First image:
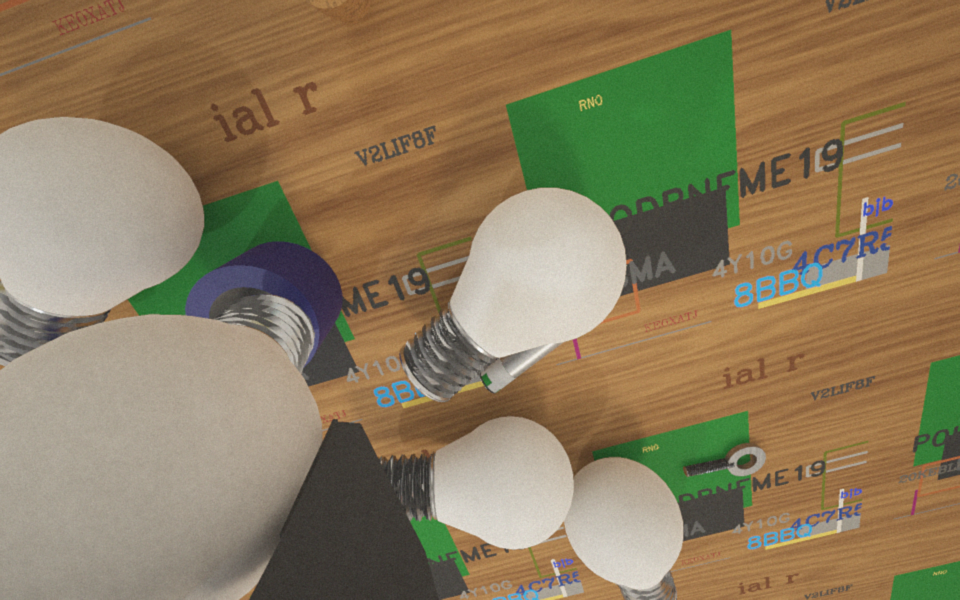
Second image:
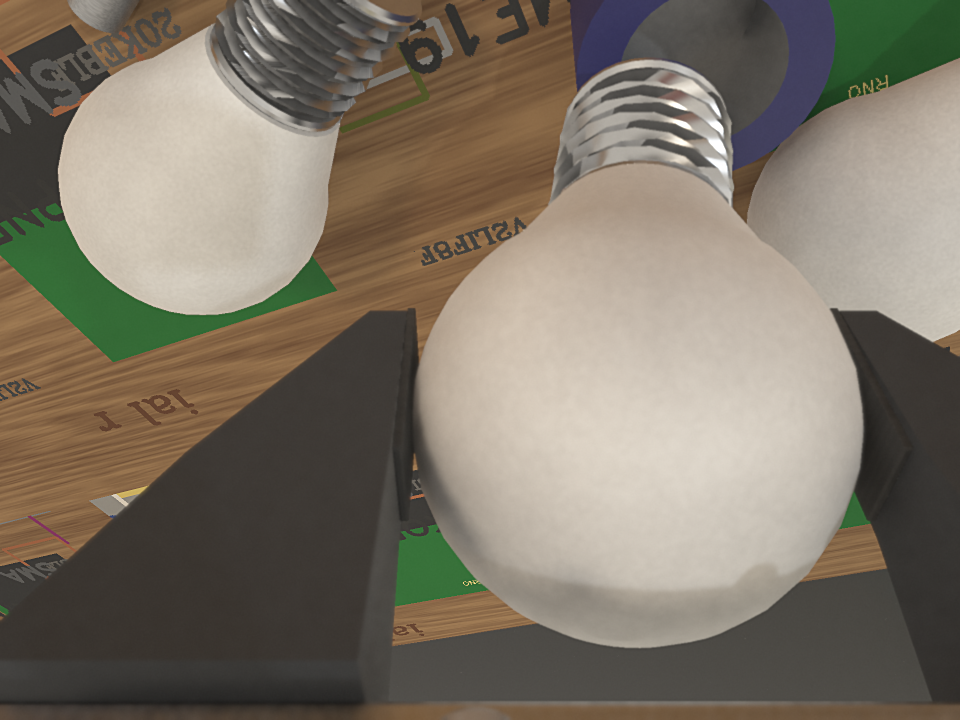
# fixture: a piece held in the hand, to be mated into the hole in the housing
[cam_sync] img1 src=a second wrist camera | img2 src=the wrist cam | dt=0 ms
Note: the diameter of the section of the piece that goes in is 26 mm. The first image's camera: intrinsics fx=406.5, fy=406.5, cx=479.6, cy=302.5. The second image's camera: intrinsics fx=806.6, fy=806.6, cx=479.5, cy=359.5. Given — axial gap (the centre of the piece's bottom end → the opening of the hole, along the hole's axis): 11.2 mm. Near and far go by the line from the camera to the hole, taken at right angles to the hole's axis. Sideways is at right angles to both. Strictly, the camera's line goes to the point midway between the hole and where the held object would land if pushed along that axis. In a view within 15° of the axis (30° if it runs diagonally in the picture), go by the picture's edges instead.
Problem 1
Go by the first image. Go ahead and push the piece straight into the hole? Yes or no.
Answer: No. Swing the piece's tail end 9.0 deg further from the camera, pivoting on its leading end. Move the piece 0.48 cm to the left and 0.95 cm further from the camera. Then push it straight in.
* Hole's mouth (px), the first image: [253, 326]
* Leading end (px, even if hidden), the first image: [269, 334]
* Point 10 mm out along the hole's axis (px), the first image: [237, 341]
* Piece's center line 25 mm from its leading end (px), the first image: [236, 374]
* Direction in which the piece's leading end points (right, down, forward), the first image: [-0.18, -0.31, 0.94]
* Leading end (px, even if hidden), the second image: [645, 128]
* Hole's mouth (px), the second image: [702, 71]
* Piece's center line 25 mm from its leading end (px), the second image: [638, 236]
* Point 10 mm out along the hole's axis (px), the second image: [712, 102]
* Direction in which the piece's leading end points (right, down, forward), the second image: [0.16, -0.77, 0.61]
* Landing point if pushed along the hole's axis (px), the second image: [638, 93]
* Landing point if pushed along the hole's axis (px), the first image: [284, 317]
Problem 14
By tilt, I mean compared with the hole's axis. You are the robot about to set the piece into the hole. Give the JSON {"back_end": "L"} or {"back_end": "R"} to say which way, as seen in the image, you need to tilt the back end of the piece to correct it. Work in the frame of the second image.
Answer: {"back_end": "R"}
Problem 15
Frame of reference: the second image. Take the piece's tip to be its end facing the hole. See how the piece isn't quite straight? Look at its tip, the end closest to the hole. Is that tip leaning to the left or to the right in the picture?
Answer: Right
